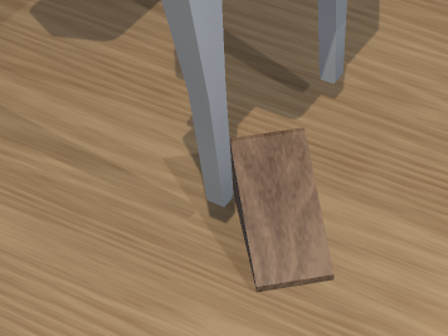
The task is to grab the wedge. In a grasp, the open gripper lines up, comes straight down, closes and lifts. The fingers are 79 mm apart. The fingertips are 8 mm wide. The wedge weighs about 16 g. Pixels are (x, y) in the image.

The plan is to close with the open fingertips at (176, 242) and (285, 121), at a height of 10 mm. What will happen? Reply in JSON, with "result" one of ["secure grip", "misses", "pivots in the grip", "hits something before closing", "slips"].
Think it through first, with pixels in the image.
Way in: clear.
The fingers overlap it by 20 mm from their tips.
They meet a corner or a slope.
That's too steep for friction to hold.
Answer: {"result": "slips"}
